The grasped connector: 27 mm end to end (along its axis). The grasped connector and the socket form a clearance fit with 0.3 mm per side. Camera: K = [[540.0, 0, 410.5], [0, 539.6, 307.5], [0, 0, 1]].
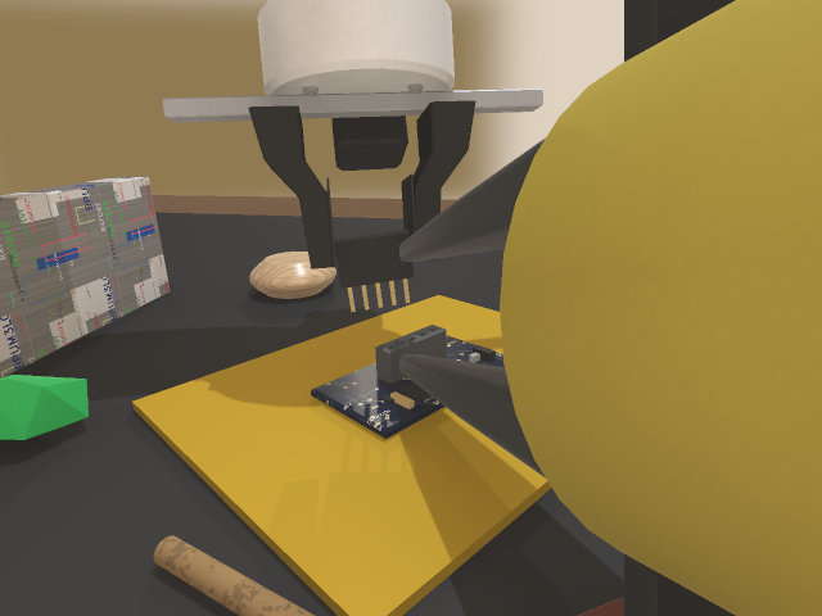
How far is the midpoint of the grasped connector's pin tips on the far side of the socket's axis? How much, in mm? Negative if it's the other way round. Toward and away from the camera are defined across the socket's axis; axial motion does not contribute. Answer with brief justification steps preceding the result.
Leading end at [380, 306], socket at [412, 338]
Gap along the axis ≈ 7.1 mm
Pushed straight in, it lands at [381, 324]
Its miss has a component of 14.8 px farther from the camera
Scale that way ≈ 1.04 px/mm
Offset = 14.8 / 1.04 = 14.2 mm
=> 14.2
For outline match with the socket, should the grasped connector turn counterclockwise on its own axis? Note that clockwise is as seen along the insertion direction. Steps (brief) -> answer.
Across its leading end, its midline runs from [351, 311] to [409, 302]
Matched to the socket, that would run from [357, 316] to [402, 297]
So it's rolled about 35° clockwise
=> Yes
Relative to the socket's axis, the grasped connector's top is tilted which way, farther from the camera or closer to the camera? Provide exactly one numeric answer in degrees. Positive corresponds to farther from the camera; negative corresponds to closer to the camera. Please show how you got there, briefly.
Leading end at [380, 306]
20 mm back along its center line: [373, 254]
If it were straight, that would be at [377, 253]
The difference has a component of 0.2 px closer to the camera
At about 0.68 px/mm, that's 0.2 / 0.68 = 0.3 mm
Its top leans asin(0.3 / 20) = 1° that way, so its leading end points farther from the camera
=> -1
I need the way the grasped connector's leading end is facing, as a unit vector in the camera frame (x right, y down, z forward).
[0.11, 0.93, 0.35]
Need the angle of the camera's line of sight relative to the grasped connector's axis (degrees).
70
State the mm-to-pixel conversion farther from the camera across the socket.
1.1
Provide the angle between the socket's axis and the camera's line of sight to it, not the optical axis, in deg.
67
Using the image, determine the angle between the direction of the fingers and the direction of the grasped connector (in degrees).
13
